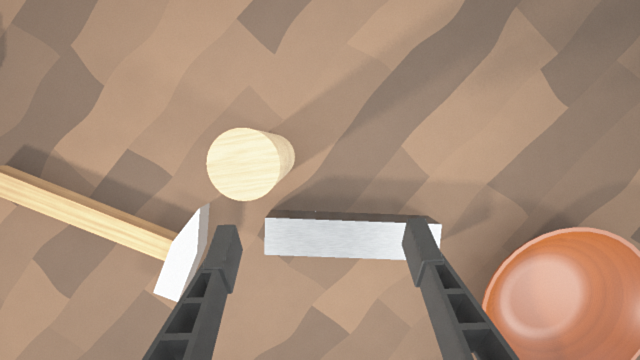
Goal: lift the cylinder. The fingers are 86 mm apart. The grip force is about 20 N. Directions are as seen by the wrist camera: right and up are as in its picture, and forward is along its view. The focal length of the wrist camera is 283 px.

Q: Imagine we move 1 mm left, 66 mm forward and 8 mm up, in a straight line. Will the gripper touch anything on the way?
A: Yes

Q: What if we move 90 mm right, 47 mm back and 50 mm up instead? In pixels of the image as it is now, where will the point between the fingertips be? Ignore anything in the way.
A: (571, 120)

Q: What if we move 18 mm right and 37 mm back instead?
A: (368, 253)

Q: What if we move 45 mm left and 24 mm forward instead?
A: (247, 227)

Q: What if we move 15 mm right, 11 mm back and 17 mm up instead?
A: (353, 203)

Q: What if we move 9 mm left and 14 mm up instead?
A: (305, 207)

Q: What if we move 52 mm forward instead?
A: (321, 220)

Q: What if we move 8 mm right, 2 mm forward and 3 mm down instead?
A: (337, 239)

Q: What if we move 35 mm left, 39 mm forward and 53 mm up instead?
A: (269, 143)
